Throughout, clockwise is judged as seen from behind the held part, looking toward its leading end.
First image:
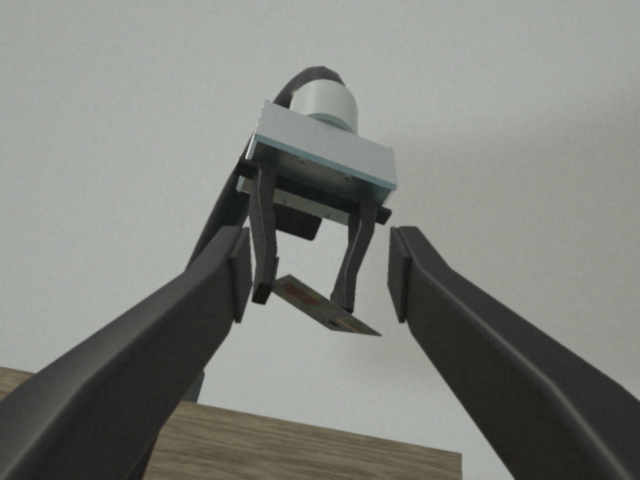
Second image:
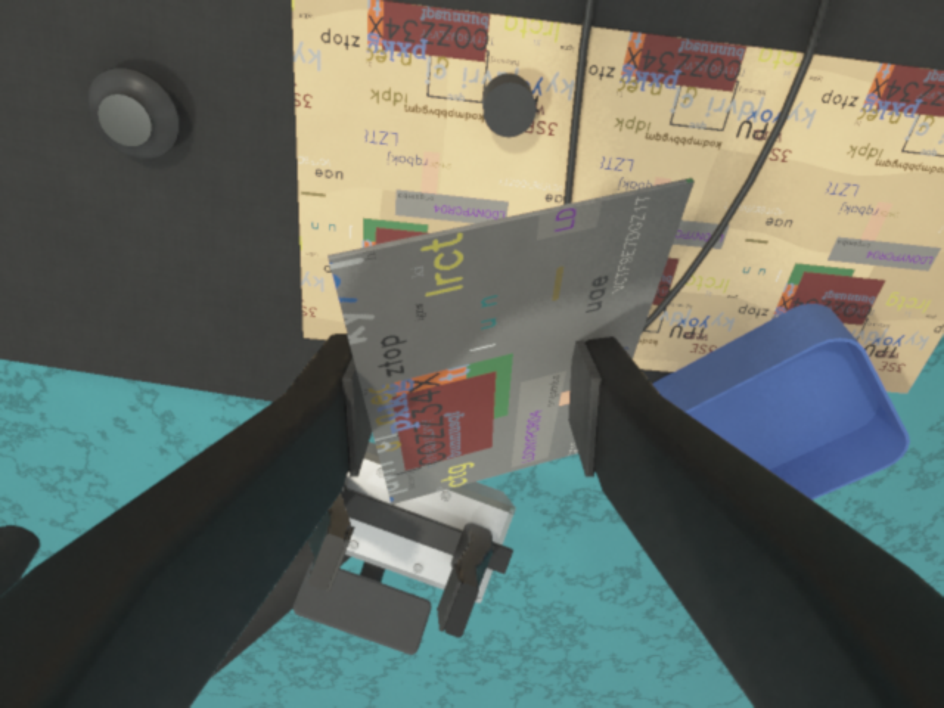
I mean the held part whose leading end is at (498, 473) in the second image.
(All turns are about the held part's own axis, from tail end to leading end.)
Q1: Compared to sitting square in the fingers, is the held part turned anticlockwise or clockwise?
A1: Anticlockwise
